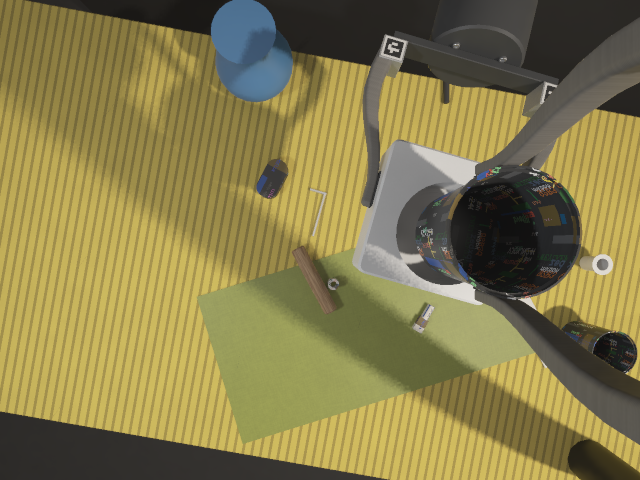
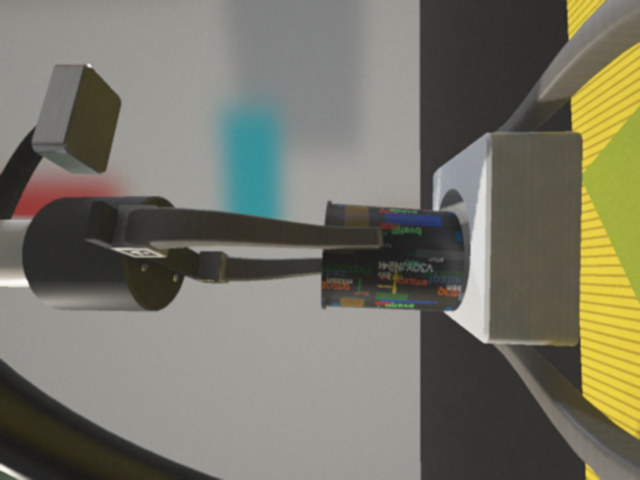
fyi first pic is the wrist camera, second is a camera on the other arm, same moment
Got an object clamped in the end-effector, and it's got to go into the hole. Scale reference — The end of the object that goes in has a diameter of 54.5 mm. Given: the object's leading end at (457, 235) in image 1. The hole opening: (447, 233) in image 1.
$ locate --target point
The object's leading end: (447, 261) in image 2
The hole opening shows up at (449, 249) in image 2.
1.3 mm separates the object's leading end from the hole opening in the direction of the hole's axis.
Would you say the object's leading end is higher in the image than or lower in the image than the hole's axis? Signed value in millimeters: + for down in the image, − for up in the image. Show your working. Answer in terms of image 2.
Leading end at (447, 261), hole at (449, 249)
Gap along the axis ≈ 1.3 mm
Pushed straight in, it lands at (449, 261)
Its miss has a component of 11.2 px down in the image
Scale that way ≈ 1.82 px/mm
Offset = 11.2 / 1.82 = 6.2 mm
Answer: 6.2
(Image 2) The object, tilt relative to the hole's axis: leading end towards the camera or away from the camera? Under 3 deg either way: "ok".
ok
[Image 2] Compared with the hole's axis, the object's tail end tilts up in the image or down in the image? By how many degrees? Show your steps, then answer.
Leading end at (447, 261)
50 mm back along its center line: (355, 256)
If it were straight, that would be at (355, 259)
The difference has a component of 3.6 px up in the image
At about 1.79 px/mm, that's 3.6 / 1.79 = 2.0 mm
Its tail end leans asin(2.0 / 50) = 2° that way, so its leading end points down in the image
Answer: Up, 2 deg
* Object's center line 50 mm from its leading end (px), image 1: (495, 233)
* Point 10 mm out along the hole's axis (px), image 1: (453, 233)
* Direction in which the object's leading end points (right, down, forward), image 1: [0.02, 0.01, 1.00]
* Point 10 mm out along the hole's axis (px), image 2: (430, 249)
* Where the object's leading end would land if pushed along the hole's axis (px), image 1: (456, 235)
